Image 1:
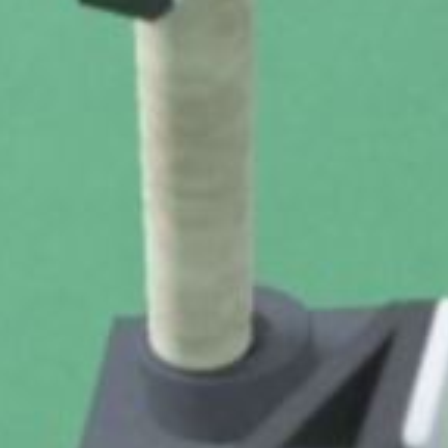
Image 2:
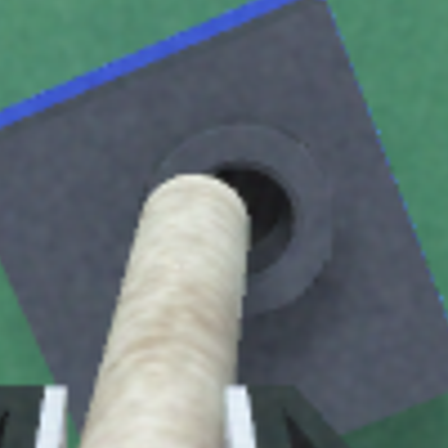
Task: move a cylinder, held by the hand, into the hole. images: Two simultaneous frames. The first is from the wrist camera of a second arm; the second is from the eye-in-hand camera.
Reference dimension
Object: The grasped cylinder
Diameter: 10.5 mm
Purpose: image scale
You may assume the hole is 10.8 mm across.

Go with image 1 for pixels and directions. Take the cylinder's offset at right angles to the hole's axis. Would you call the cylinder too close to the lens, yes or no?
Yes
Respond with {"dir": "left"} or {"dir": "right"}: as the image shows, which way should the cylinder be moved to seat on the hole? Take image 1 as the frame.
{"dir": "right"}
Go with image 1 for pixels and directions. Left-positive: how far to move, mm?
-3 mm
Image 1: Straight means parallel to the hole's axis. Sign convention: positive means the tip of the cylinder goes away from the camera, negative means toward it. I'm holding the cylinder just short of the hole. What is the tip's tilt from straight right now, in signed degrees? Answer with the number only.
10
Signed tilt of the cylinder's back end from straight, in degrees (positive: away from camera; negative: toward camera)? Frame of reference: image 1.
-10°
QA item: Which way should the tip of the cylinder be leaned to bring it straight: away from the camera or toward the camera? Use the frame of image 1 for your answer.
The tip should be leaned 10° toward the camera.
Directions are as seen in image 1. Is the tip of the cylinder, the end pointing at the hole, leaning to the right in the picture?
No
